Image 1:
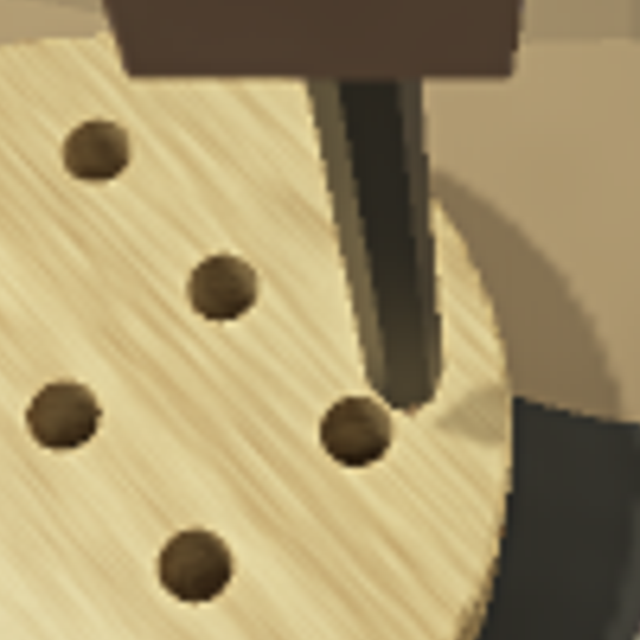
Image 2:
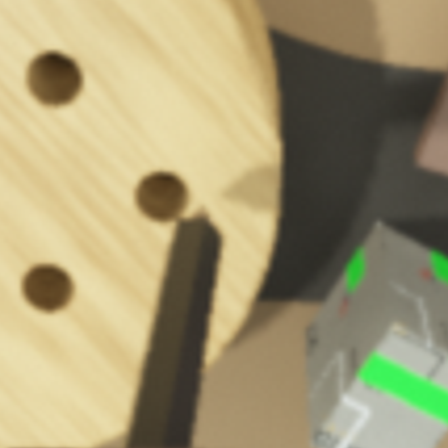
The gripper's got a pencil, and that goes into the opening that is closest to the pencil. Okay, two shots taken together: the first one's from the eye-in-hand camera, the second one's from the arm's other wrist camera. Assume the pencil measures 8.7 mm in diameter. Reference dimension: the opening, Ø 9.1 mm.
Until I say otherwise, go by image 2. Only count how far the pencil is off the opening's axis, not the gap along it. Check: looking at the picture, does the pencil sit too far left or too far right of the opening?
Too far right
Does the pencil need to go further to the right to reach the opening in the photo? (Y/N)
N
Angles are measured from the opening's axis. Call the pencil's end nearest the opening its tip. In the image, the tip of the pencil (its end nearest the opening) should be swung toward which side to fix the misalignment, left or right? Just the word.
left
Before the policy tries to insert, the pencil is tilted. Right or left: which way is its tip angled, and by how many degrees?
Right, 2 degrees
